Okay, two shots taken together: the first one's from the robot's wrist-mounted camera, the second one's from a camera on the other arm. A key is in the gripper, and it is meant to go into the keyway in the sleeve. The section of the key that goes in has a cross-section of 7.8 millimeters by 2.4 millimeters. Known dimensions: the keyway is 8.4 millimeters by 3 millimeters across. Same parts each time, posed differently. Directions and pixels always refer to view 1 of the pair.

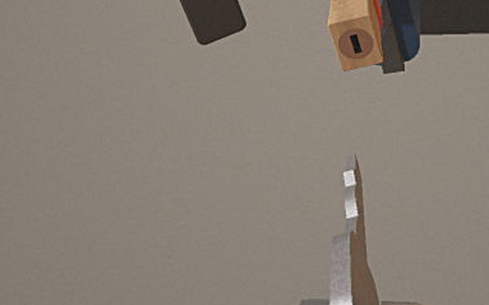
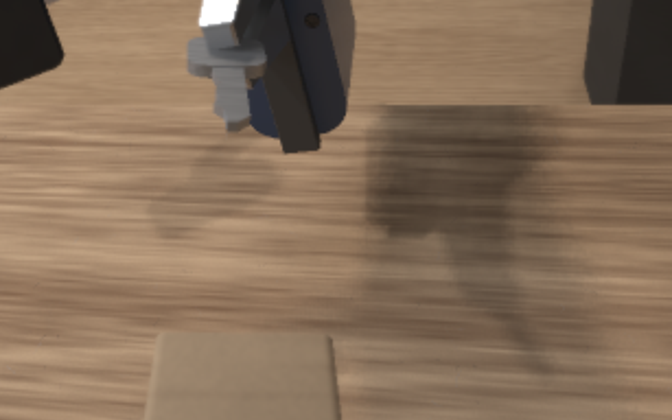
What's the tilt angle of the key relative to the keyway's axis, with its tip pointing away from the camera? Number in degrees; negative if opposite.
5
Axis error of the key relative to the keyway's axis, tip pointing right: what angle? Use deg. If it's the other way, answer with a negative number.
-2
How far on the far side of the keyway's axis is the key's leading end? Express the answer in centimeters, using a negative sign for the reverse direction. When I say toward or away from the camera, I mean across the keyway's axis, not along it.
-0.3
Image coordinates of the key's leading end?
(351, 158)
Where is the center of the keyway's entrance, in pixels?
(355, 44)

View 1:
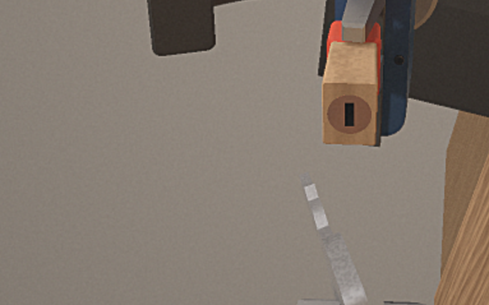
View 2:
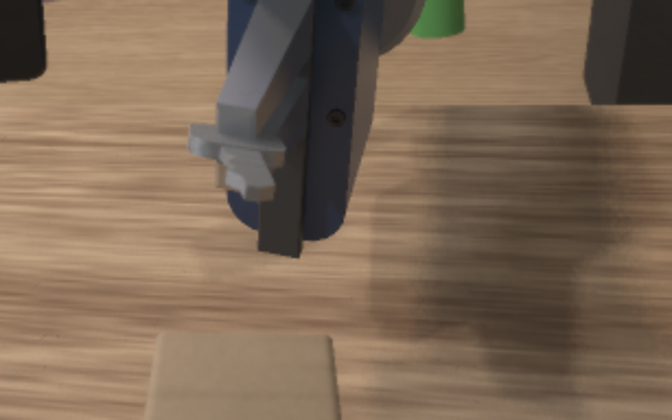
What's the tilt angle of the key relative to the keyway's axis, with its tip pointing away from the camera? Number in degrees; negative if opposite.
8
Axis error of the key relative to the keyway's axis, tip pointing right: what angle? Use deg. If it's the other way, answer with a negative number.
-19
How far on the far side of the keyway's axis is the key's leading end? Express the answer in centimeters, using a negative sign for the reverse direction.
0.2
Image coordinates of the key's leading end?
(304, 177)
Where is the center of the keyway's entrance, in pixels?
(349, 114)
